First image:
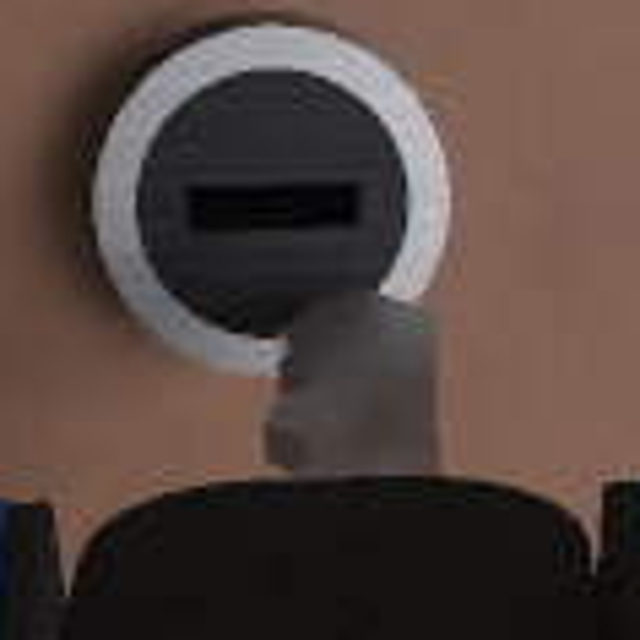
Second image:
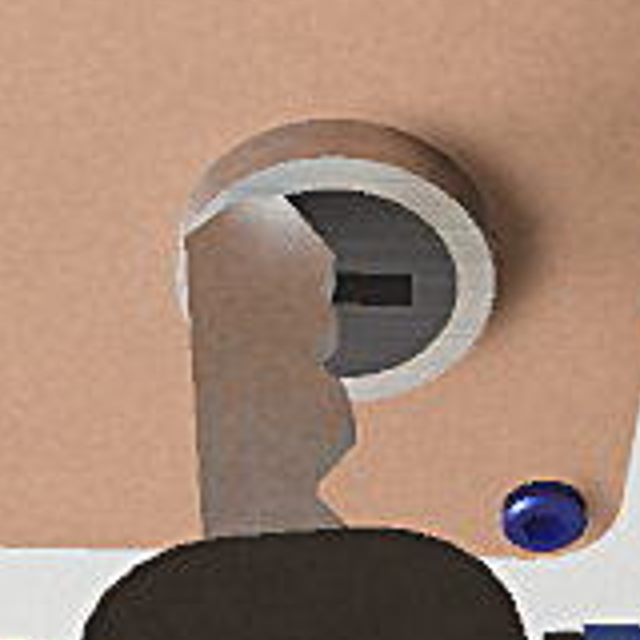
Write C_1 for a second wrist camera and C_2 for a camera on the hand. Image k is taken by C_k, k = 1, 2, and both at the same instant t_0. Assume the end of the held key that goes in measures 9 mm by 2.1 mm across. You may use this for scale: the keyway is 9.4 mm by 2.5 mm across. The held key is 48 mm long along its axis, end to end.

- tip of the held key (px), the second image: (260, 211)
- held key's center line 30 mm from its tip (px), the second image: (296, 604)
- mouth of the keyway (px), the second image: (334, 288)
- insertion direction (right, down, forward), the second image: [0.03, -0.83, 0.56]
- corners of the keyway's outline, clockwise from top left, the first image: (185, 187), (359, 181), (359, 226), (187, 232)
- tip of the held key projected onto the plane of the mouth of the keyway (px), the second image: (260, 207)
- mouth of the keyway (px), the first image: (273, 207)
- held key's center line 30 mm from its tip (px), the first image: (338, 541)
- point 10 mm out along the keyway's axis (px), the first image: (283, 265)
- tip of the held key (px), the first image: (354, 311)
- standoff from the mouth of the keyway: 0.3 mm
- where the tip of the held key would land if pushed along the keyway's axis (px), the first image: (354, 309)
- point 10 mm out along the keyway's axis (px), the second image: (330, 405)
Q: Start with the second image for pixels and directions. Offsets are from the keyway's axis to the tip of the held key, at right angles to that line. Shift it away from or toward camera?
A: Away
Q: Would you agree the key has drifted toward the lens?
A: Yes
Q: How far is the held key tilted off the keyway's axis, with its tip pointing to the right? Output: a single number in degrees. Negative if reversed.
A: -6
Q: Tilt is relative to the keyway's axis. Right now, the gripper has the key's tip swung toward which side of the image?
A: Left
